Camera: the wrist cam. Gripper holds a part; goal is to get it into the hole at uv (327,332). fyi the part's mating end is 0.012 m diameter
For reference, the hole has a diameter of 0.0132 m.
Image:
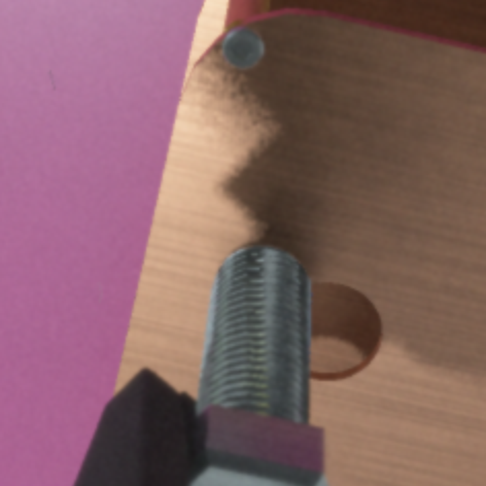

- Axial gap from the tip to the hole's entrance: 0.2 mm
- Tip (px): (261, 288)
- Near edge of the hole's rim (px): (329, 282)
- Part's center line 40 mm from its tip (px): (248, 456)
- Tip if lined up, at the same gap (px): (327, 333)
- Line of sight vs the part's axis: 25 deg
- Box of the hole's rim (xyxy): [272, 282, 382, 380]
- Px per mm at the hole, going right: 8.4
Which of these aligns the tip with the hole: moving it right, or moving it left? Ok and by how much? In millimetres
Right, 8.0 mm
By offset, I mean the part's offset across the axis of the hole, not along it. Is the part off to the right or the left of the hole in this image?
The left
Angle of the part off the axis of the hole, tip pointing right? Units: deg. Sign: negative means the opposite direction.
0
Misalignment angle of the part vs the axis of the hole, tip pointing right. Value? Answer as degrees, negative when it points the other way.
0
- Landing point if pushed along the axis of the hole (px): (261, 287)
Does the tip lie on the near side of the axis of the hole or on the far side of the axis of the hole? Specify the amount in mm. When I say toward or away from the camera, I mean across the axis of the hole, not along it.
Near side, 5.6 mm
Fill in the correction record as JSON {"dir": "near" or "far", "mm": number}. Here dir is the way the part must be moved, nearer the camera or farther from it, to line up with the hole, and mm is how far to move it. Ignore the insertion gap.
{"dir": "far", "mm": 5.6}
